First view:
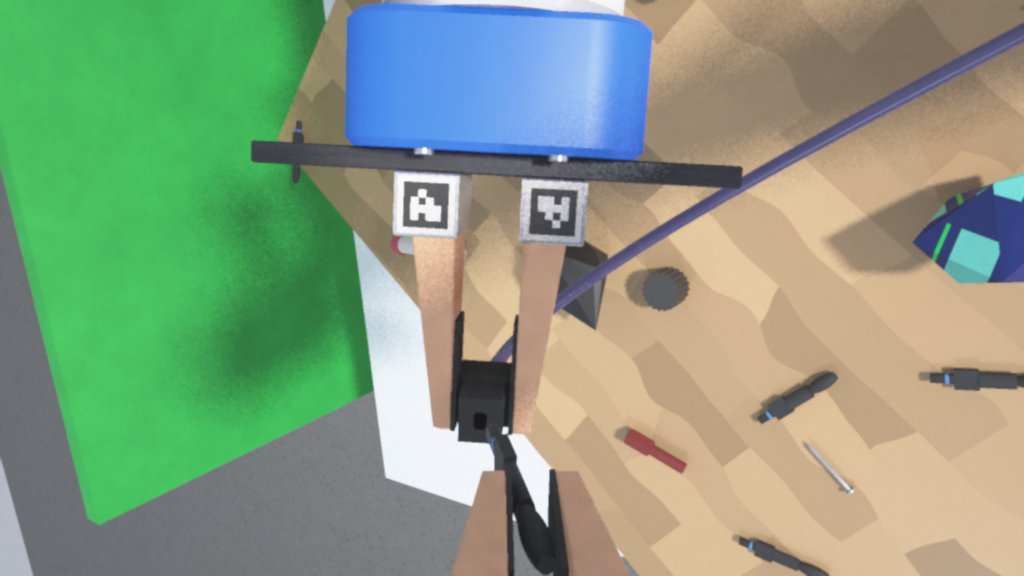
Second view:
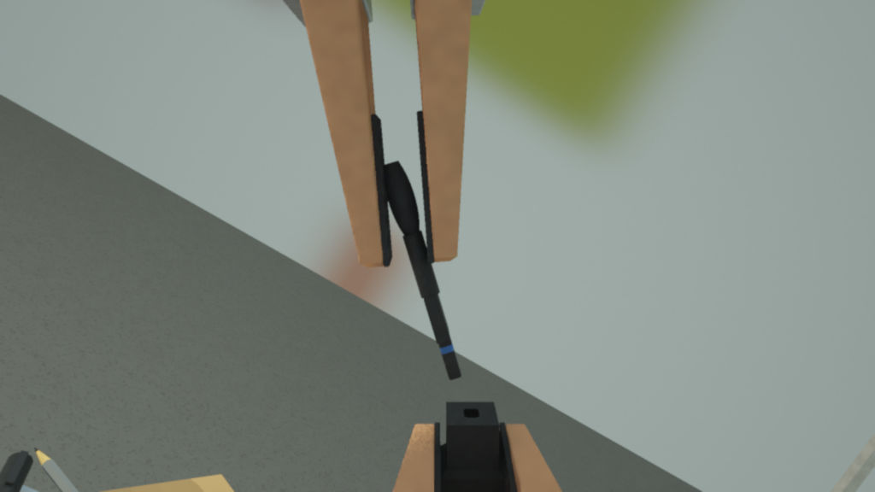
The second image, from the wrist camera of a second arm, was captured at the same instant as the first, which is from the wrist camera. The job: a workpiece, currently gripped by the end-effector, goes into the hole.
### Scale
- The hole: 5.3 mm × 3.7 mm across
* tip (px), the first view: [492, 431]
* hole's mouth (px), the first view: [480, 421]
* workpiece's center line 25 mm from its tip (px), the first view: [514, 485]
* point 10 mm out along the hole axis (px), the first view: [476, 439]
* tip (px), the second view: [455, 375]
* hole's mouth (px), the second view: [471, 413]
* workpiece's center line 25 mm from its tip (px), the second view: [425, 276]
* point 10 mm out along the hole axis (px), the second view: [471, 374]
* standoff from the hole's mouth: 10.7 mm
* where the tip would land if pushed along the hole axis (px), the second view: [454, 418]
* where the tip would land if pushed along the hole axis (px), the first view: [495, 412]

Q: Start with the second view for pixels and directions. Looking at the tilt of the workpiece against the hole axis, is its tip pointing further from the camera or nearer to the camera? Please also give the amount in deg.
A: 0 degrees

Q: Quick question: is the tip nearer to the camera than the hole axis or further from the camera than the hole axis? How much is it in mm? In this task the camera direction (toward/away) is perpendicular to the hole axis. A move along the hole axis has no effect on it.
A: nearer, 3.3 mm

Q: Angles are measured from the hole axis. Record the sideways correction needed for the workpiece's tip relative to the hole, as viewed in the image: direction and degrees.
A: Left, 16°

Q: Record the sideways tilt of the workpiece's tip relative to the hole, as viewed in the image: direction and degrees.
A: Right, 16°

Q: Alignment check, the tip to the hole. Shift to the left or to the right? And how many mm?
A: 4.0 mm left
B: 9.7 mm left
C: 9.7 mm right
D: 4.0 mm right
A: D

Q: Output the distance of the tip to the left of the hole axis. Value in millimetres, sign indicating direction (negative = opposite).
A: 4.0

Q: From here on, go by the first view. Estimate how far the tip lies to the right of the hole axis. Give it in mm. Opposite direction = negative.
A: 3.7

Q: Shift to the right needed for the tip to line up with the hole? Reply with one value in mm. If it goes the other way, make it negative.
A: -3.7
